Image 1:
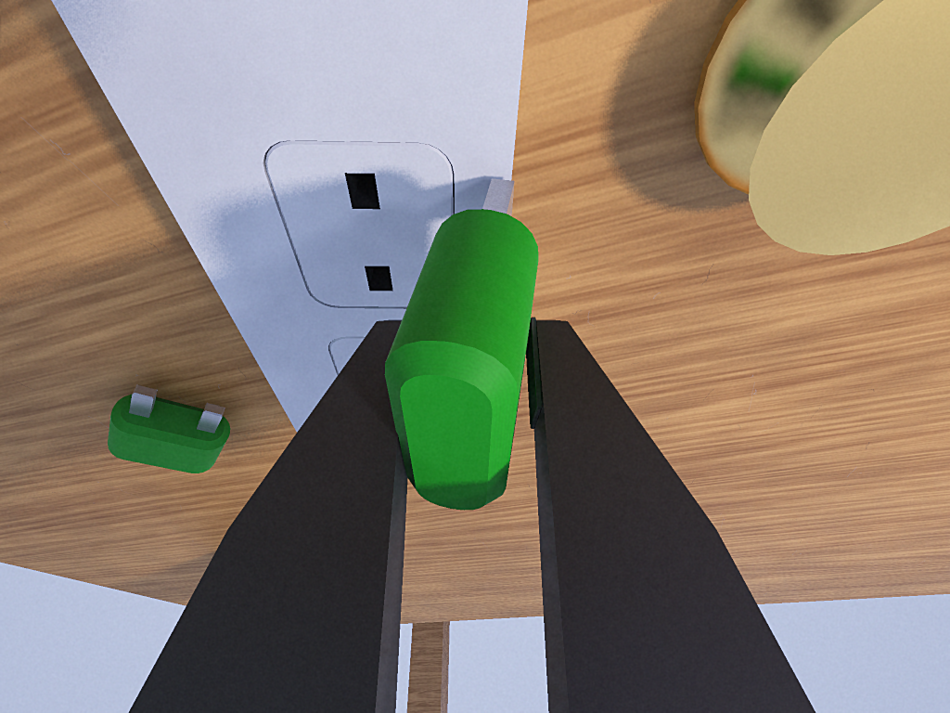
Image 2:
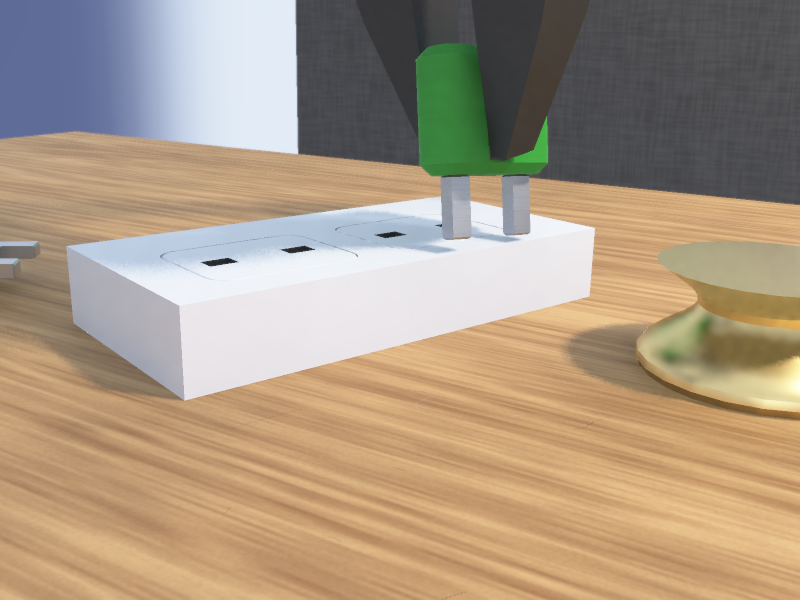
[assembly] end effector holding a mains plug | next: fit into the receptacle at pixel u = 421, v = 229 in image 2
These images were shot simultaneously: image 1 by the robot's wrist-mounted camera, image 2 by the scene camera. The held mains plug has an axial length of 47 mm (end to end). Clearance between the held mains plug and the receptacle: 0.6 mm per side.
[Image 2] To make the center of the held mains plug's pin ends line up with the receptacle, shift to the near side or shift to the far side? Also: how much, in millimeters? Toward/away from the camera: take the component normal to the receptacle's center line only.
17.9 mm to the far side
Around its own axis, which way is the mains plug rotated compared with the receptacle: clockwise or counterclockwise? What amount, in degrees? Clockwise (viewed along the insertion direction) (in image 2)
1 deg counterclockwise
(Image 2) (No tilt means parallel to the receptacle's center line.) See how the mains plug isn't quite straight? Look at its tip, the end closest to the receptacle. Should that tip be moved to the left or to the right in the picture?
Left
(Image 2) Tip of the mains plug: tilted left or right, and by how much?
Right by 4°
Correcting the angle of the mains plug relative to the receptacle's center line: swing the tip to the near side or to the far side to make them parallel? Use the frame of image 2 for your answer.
far side
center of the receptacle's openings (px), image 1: (371, 239)
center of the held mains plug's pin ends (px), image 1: (499, 245)
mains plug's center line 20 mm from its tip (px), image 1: (482, 315)
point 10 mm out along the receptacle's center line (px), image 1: (365, 274)
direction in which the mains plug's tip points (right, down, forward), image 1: [0.18, -0.74, 0.65]
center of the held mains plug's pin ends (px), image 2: (488, 236)
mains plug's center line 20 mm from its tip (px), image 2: (485, 158)
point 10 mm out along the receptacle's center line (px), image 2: (421, 194)
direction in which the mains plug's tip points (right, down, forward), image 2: [0.04, 0.99, 0.10]
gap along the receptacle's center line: 2.5 mm
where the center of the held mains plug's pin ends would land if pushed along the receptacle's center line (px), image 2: (487, 246)
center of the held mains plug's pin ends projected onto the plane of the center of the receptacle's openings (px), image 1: (499, 236)
